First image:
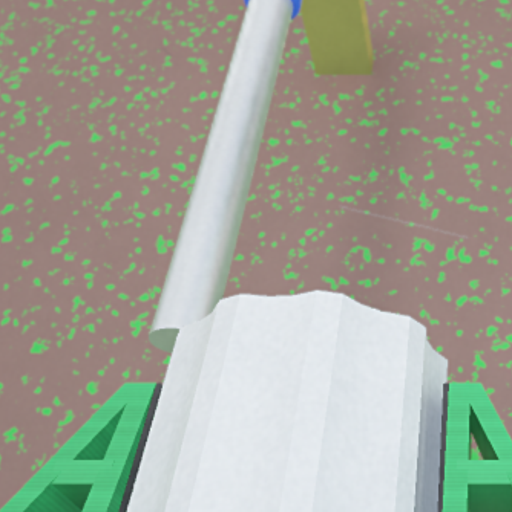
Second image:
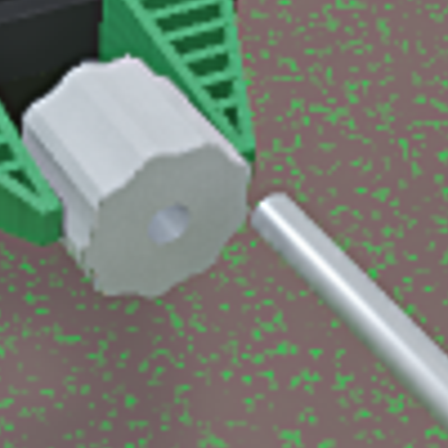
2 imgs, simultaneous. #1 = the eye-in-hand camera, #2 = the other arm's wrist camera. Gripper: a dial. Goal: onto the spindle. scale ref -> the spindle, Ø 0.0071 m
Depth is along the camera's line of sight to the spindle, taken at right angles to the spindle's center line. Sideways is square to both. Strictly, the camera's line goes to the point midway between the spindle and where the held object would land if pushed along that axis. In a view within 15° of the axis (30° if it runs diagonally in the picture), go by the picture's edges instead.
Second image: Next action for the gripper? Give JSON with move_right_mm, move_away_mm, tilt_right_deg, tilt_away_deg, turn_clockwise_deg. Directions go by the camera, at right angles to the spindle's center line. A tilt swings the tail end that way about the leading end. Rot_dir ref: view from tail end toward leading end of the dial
{"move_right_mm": 12.6, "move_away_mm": 10.9, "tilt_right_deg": -1, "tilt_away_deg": 2, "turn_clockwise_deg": 0}
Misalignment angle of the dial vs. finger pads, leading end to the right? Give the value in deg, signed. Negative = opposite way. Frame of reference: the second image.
0
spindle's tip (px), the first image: (179, 341)
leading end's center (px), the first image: (314, 357)
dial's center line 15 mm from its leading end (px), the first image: (293, 494)
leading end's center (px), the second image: (169, 224)
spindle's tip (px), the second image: (270, 213)
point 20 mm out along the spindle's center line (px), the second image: (201, 142)
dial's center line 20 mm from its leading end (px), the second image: (105, 147)
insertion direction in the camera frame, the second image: [0.38, 0.47, -0.80]
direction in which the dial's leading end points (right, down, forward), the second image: [0.38, 0.50, -0.78]
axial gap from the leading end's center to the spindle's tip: 2.7 mm
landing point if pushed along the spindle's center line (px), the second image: (178, 234)
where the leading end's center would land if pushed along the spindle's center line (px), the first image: (318, 335)
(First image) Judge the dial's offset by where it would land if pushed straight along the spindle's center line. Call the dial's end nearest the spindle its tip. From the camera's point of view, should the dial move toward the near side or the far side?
Toward the far side.
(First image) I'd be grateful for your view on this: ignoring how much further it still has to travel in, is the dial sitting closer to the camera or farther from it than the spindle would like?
closer
